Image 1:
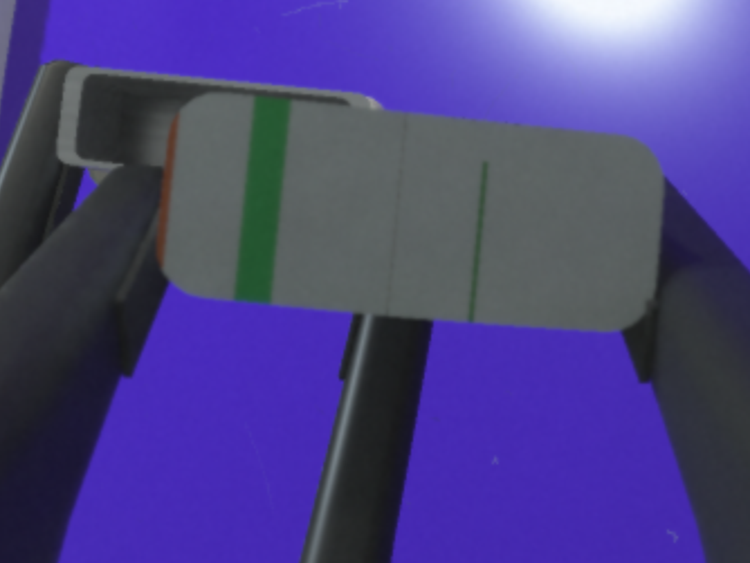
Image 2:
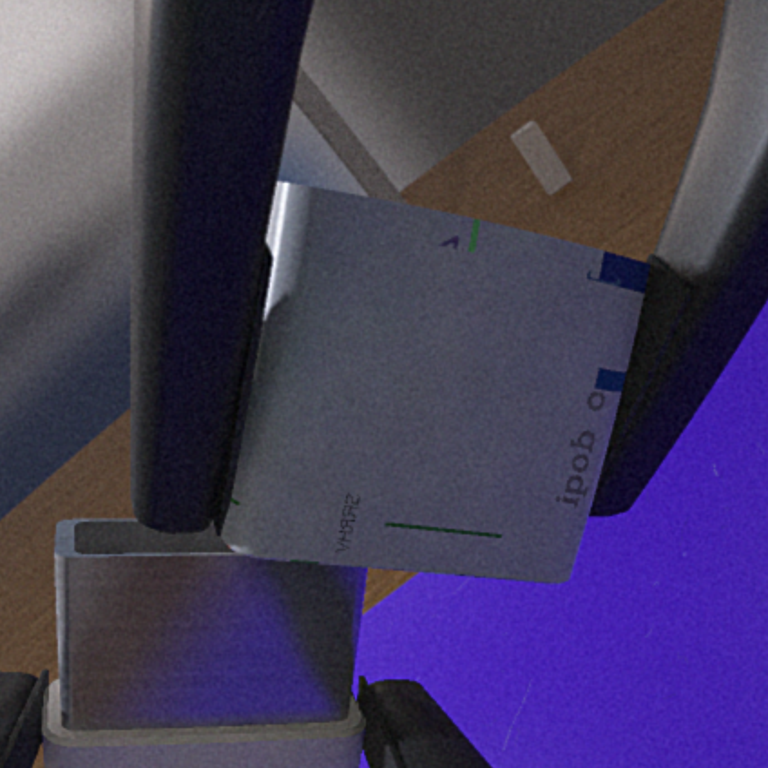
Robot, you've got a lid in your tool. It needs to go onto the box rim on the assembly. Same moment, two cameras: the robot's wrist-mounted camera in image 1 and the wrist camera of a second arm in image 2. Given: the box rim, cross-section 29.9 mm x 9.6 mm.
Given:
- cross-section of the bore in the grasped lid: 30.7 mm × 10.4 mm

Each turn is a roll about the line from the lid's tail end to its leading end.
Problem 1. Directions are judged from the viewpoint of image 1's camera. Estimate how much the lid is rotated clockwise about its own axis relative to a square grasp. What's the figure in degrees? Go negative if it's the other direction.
4.9
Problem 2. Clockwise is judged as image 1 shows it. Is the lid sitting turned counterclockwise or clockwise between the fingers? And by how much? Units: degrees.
4.9 degrees clockwise
